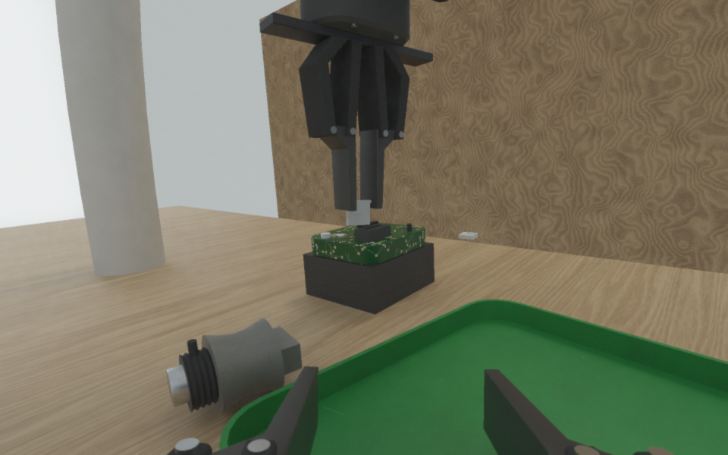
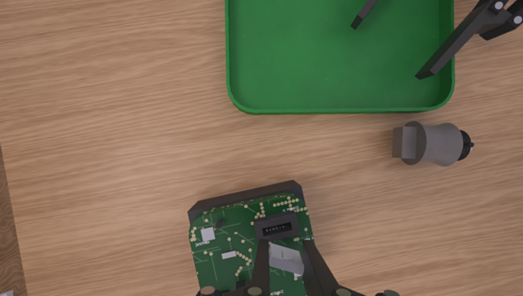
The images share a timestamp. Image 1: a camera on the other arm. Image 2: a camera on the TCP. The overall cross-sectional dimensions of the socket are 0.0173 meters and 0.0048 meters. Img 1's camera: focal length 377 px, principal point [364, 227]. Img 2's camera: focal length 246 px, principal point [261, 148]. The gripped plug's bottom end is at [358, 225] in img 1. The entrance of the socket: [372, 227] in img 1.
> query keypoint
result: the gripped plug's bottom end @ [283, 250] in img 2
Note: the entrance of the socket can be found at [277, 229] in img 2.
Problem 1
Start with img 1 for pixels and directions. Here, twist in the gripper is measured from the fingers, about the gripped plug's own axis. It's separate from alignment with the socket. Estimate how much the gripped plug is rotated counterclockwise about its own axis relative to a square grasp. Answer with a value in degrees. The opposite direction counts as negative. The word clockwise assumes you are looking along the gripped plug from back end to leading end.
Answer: -15.2

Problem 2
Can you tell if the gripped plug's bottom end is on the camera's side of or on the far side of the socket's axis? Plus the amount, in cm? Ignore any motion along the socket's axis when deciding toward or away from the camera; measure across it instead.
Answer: far side, 0.7 cm

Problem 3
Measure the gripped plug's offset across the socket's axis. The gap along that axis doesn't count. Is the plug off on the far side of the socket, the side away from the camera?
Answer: Yes

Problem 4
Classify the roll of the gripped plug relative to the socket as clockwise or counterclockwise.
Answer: clockwise

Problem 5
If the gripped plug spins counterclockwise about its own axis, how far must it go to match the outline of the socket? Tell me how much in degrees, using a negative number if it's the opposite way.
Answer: 27.8

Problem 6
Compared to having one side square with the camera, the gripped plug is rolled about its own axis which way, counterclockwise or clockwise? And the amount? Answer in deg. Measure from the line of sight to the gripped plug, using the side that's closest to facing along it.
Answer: counterclockwise, 20.9°
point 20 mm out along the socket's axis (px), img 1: [371, 199]
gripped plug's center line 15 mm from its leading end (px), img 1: [358, 204]
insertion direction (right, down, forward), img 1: [0.05, 0.98, 0.19]
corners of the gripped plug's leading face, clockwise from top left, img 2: [270, 242], [298, 250], [296, 258], [268, 250]
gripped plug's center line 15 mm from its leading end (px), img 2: [285, 262]
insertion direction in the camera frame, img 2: [-0.04, 0.00, 1.00]
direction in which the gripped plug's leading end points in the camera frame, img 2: [0.02, -0.01, 1.00]
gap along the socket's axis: 0.1 cm
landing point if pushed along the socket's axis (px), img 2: [283, 250]
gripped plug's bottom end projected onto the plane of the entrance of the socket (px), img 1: [358, 225]

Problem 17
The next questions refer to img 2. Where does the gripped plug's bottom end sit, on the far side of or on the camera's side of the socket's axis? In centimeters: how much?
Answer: far side, 1.3 cm

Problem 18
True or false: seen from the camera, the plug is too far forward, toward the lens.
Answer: False
